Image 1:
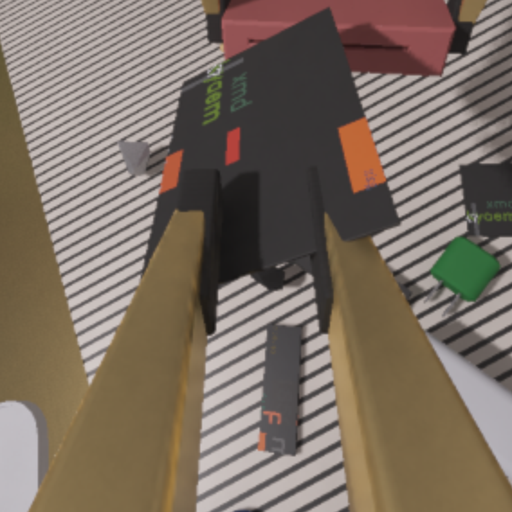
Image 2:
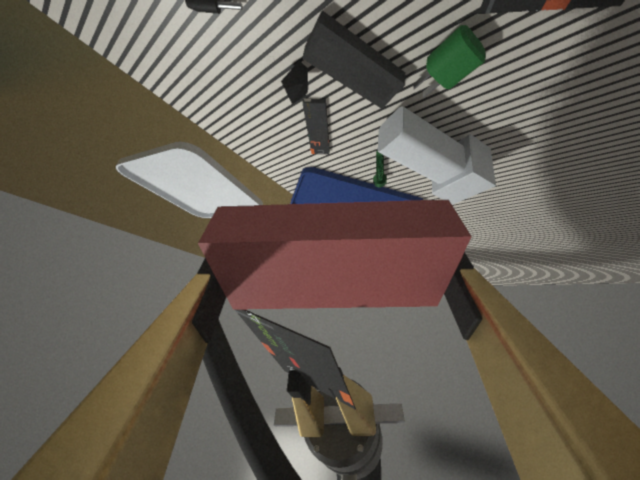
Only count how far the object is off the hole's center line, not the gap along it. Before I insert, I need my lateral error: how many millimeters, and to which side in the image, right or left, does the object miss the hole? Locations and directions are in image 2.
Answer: 24.3 mm, left
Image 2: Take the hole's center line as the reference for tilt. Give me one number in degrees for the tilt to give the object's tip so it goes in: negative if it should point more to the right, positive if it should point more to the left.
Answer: -9°
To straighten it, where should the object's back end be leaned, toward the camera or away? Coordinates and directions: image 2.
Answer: It should be leaned away from the camera.
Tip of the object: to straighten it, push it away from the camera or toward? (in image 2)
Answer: Toward
